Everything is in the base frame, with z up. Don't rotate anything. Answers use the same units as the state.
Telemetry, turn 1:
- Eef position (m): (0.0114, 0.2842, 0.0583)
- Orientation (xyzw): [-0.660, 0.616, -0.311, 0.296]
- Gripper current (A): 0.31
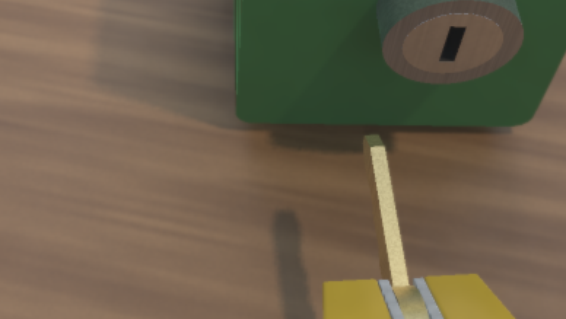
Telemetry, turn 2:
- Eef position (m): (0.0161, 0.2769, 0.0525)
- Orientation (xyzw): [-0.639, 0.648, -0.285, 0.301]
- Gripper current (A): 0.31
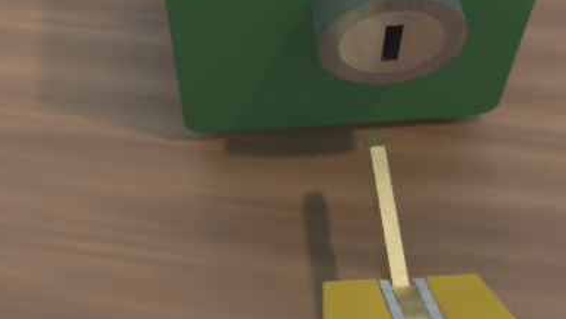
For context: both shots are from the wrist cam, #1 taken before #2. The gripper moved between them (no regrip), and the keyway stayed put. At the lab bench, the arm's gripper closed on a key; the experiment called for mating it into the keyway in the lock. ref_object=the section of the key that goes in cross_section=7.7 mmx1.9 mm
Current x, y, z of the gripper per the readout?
(0.0161, 0.2769, 0.0525)

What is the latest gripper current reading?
0.31 A
